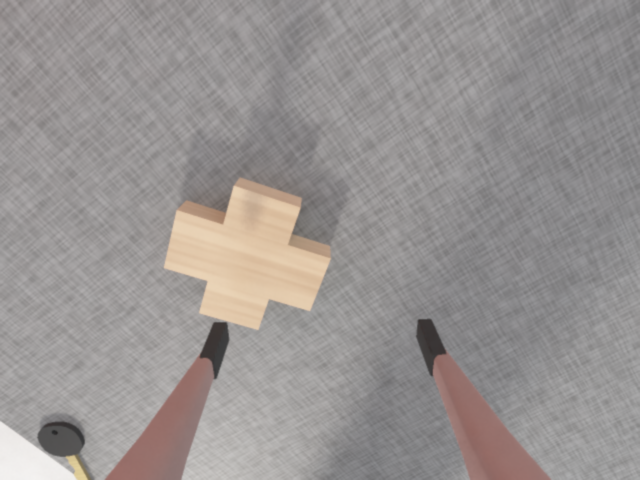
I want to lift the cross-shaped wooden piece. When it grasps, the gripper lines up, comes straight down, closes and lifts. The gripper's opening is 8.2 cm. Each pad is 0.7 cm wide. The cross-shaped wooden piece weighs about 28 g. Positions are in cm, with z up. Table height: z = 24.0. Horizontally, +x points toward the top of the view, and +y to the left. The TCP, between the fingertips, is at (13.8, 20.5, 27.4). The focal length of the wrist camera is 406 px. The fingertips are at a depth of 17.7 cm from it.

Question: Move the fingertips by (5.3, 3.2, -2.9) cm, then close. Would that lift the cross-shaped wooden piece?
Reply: No.
